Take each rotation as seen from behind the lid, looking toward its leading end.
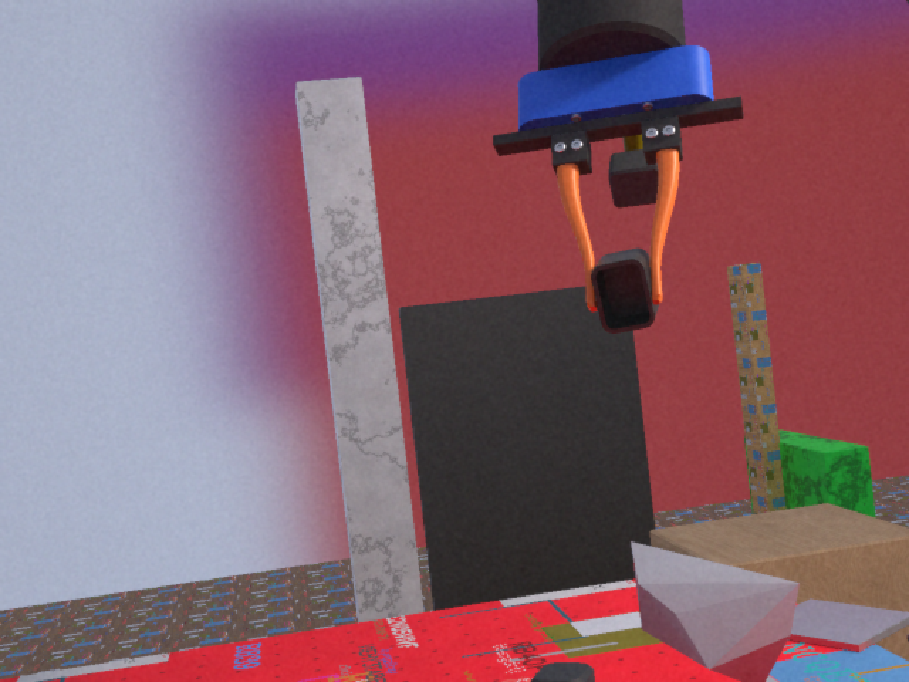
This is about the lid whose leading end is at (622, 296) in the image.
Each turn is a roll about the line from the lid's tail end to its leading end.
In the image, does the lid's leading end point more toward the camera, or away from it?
toward
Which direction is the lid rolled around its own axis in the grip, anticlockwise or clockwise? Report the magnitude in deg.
4.6° clockwise
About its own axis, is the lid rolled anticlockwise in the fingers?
no
